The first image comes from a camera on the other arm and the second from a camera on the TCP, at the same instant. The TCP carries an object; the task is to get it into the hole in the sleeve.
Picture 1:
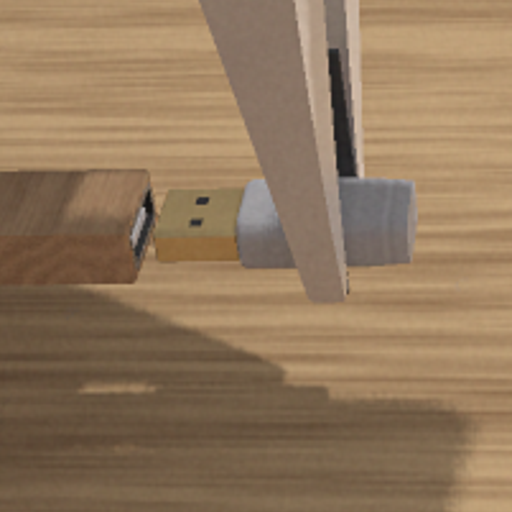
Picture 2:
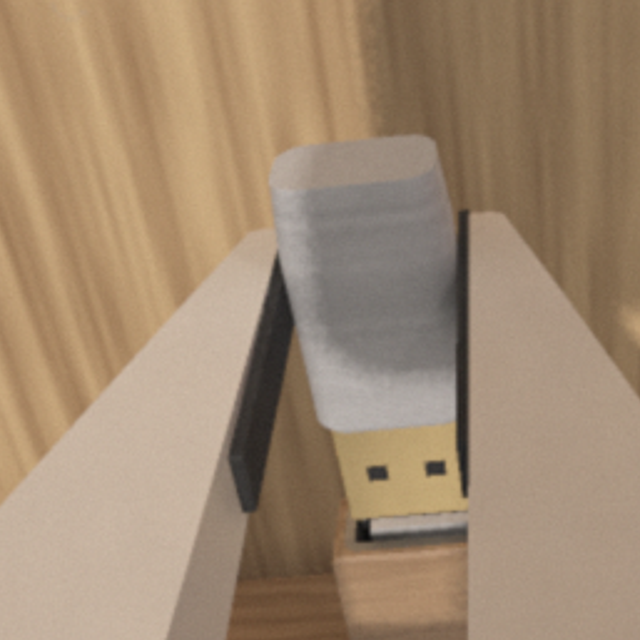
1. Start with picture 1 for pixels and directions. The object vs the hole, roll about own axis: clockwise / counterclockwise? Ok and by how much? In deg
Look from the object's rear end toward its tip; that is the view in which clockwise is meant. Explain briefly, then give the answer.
Across its tip, its midline runs from [159, 212] to [164, 238]
Matched to the hole, that would run from [159, 212] to [164, 238]
So it's rolled about 0°
Answer: 0°
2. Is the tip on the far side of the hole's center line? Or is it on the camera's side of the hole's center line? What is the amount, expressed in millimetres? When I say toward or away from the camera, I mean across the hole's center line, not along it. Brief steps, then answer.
Picture 1: tip at [162, 225], hole at [142, 225]
Picture 2: tip at [416, 499], hole at [418, 521]
Let g be the gap along the axis, d the offset away from picture 1's camera, and s the offset downward in picture 1
s ≈ 0.1 mm
In picture 1 it looks 2.7 mm out along the axis: 0.96 g + 0.27 d = 2.7
In picture 2 it looks 0.1 mm across the axis (right is positive): -0.73 d + 0.69 s = 0.1
Solving: g = 2.8 mm, d = 0.0 mm
Answer: 0.0 mm
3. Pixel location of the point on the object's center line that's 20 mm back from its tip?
[300, 223]
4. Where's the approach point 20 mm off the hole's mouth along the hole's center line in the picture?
[280, 223]
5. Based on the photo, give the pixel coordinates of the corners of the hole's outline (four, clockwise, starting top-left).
[148, 187], [154, 214], [137, 264], [130, 236]
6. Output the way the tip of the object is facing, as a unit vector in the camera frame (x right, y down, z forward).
[-1.00, 0.01, 0.06]
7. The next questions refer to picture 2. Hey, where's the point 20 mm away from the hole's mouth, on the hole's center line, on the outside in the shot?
[391, 356]
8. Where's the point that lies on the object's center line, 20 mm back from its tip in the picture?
[384, 328]
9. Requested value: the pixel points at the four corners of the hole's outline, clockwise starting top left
[357, 508], [481, 498], [482, 534], [354, 544]
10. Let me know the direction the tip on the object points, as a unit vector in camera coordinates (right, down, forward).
[0.10, 0.82, 0.56]
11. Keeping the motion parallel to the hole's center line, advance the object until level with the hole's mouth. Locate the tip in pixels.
[419, 520]
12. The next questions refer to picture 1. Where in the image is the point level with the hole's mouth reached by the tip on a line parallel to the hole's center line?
[142, 225]
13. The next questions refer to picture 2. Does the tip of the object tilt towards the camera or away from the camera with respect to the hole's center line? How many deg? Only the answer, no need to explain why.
1° towards
